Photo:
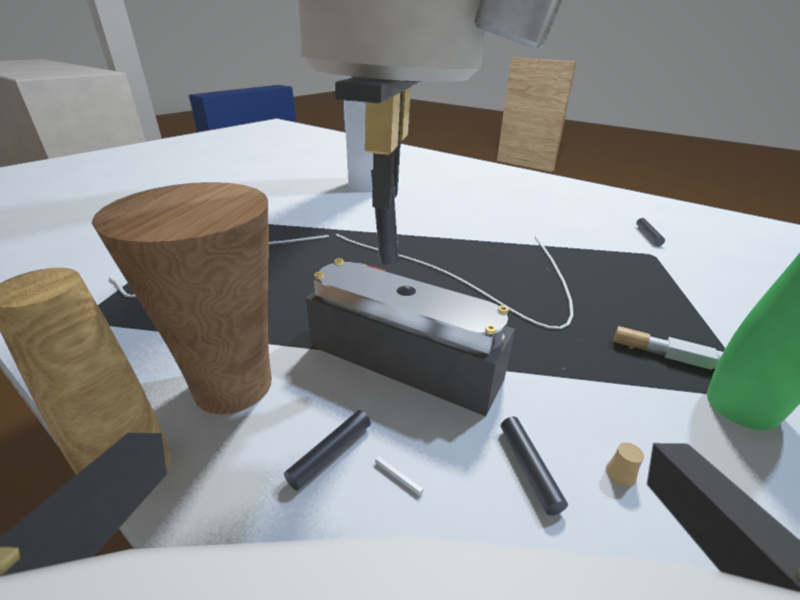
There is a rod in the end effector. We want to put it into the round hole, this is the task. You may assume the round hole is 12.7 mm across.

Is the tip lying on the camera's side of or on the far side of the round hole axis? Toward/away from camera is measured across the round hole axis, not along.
camera's side

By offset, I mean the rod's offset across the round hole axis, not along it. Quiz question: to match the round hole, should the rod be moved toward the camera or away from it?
Away from it

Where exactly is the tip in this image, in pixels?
(389, 259)

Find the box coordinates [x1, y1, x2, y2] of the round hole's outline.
[396, 285, 416, 296]

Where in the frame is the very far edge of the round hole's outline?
(406, 285)

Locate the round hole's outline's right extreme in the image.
(416, 290)

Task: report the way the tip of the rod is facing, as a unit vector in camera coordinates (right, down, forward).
[0.05, 0.81, 0.58]

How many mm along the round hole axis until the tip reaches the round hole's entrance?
25.5 mm

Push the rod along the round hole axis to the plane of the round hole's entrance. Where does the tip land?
(389, 296)

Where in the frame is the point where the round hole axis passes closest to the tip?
(407, 254)

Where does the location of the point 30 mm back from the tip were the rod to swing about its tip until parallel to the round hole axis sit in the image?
(389, 210)

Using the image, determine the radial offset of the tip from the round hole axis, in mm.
12.5 mm
